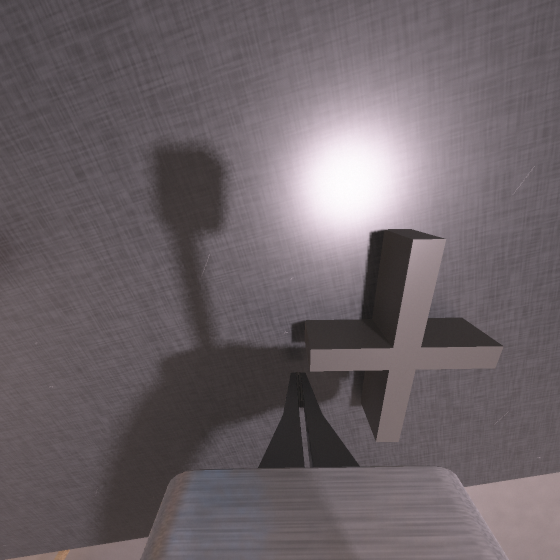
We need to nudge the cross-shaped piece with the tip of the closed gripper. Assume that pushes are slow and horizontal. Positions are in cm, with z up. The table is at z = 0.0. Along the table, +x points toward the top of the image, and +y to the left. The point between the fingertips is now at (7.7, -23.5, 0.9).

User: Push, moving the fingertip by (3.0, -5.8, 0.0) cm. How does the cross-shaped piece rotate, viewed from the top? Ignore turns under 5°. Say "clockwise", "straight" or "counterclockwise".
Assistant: straight

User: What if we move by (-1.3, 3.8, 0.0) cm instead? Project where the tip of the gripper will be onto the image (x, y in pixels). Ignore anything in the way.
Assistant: (243, 389)

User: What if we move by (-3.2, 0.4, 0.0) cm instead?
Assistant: (291, 408)

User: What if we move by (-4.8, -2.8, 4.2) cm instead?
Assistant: (348, 489)

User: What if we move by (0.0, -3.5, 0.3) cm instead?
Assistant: (348, 378)
